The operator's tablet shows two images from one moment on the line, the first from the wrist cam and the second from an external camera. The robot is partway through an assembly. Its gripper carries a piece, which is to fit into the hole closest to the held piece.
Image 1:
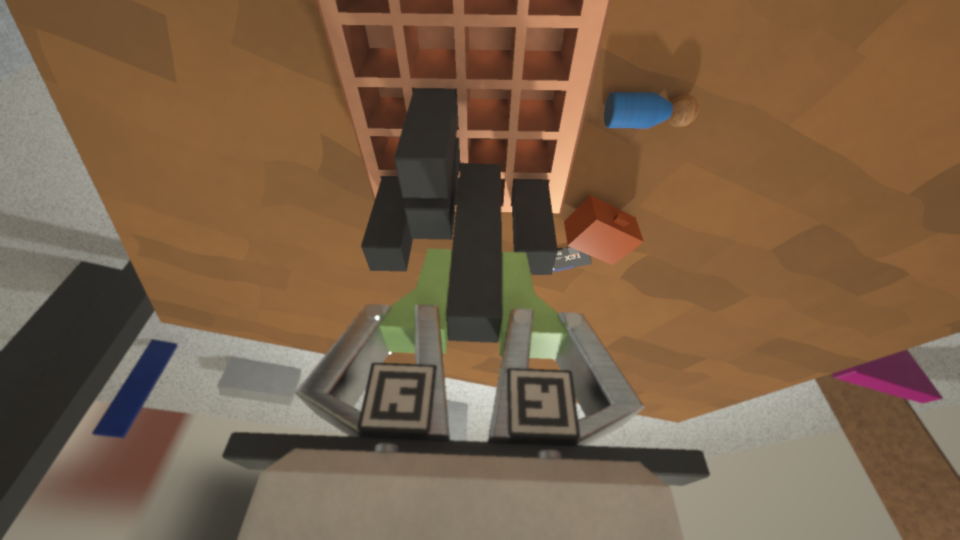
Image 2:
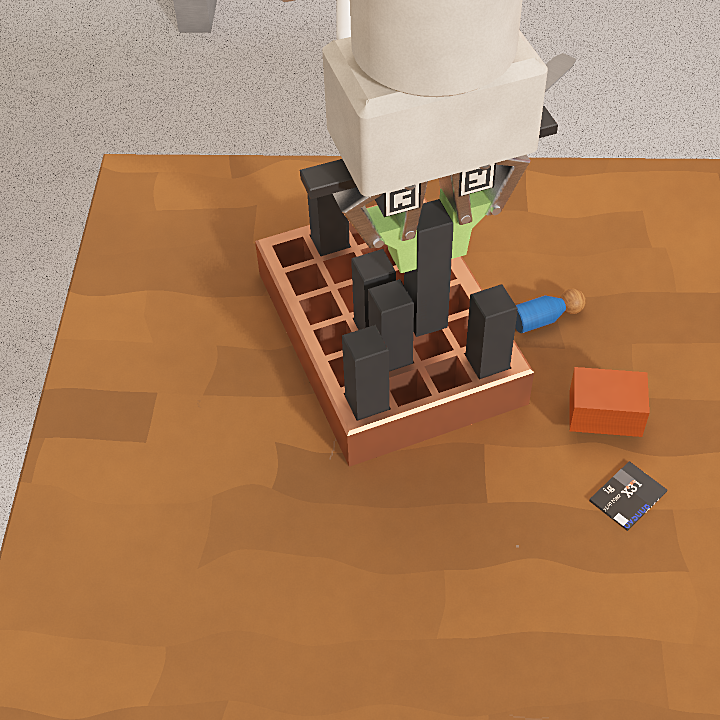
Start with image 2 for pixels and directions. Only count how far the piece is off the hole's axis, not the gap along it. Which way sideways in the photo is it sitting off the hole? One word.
left
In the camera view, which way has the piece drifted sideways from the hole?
To the left
